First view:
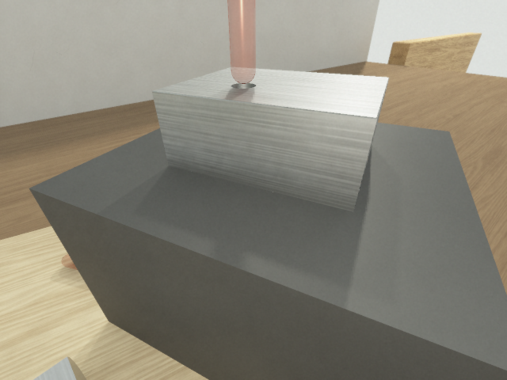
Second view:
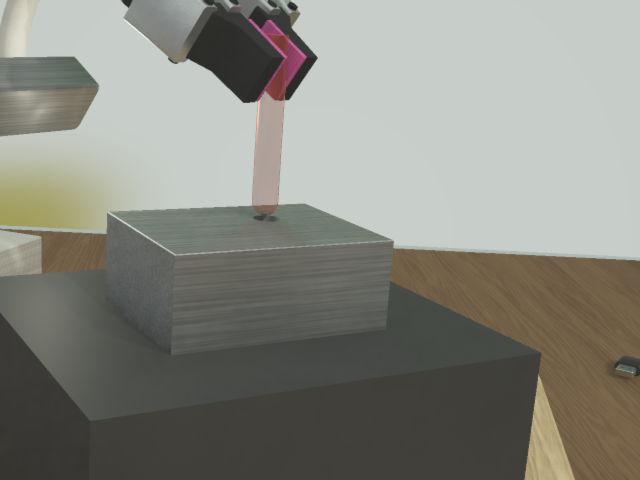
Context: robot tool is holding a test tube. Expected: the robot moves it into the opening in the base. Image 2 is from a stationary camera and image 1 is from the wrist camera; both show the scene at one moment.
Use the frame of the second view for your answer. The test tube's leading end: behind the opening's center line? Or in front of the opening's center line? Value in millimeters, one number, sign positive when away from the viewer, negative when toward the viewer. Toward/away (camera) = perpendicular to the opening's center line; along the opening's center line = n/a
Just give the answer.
1
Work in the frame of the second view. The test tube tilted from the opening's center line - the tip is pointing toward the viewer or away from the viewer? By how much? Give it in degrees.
0 degrees
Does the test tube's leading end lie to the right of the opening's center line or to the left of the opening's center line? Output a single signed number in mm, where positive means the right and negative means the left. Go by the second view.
-1
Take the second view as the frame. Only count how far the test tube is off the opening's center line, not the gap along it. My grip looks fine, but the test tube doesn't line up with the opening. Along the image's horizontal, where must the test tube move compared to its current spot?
To the right of it.
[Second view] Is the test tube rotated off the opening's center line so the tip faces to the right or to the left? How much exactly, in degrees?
0 degrees
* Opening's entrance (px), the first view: (243, 85)
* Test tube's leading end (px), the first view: (243, 83)
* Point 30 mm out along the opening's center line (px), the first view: (240, 6)
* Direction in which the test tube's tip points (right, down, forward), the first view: [0.00, 0.82, 0.57]
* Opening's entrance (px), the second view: (266, 218)
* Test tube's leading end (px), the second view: (264, 214)
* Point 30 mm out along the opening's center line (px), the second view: (271, 147)
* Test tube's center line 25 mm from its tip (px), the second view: (267, 155)
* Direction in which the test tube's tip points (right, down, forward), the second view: [-0.07, 0.97, 0.24]
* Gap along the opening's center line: 1 mm
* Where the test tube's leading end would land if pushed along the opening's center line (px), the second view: (264, 217)
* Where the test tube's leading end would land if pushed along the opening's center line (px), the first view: (243, 86)
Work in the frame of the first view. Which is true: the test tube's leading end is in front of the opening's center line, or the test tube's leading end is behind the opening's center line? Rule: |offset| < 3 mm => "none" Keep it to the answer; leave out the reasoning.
none
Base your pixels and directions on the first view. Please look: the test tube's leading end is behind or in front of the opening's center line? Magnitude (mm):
1 mm in front
